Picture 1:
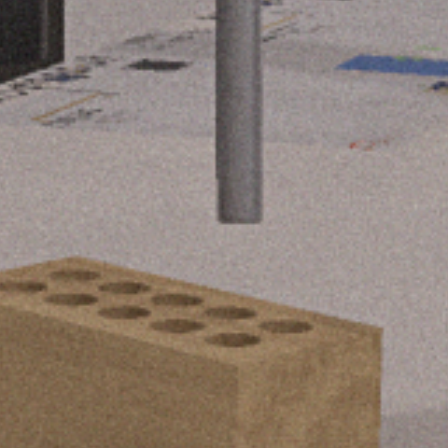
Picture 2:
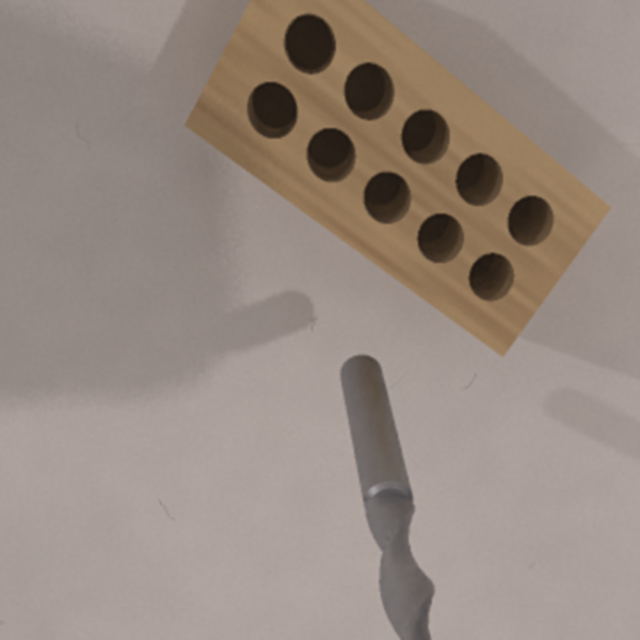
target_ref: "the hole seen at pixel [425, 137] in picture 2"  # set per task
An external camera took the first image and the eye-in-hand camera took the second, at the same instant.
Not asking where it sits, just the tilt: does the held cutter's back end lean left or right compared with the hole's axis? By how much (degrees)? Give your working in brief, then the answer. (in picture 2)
Leading end at x=360, y=372
50 mm back along its center line: x=396, y=539
If it were straight, that would be at x=377, y=471
The difference has a component of 17.7 px right
At about 7.04 px/mm, that's 17.7 / 7.04 = 2.5 mm
Its back end leans asin(2.5 / 50) = 3° that way, so its leading end points left
Final answer: 3° right
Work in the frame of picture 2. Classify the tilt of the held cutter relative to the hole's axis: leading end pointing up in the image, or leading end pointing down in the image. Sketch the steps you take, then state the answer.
Leading end at x=360, y=372
50 mm back along its center line: x=396, y=539
If it were straight, that would be at x=377, y=471
The difference has a component of 72.1 px down in the image
At about 6.61 px/mm, that's 72.1 / 6.61 = 10.9 mm
Its back end leans asin(10.9 / 50) = 13° that way, so its leading end points up in the image
Final answer: Up
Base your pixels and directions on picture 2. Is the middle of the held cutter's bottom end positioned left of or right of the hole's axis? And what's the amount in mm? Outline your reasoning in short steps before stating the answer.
Leading end at x=360, y=372, hole at x=425, y=137
Gap along the axis ≈ 6.5 mm
Pushed straight in, it lands at x=359, y=362
Its miss has a component of 70.6 px left
Scale that way ≈ 5.69 px/mm
Offset = 70.6 / 5.69 = 12.4 mm
Final answer: 12.4 mm left
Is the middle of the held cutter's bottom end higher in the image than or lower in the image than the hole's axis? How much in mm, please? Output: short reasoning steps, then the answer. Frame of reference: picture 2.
Leading end at x=360, y=372, hole at x=425, y=137
Gap along the axis ≈ 6.5 mm
Pushed straight in, it lands at x=359, y=362
Its miss has a component of 223.8 px down in the image
Scale that way ≈ 6.07 px/mm
Offset = 223.8 / 6.07 = 36.9 mm
Final answer: 36.9 mm lower
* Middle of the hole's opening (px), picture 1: x=123, y=312
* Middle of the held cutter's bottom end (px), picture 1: x=239, y=224
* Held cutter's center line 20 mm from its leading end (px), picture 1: x=239, y=102
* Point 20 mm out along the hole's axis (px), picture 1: x=124, y=182
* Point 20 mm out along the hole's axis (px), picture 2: x=438, y=148
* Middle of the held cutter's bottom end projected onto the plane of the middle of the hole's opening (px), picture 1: x=239, y=262
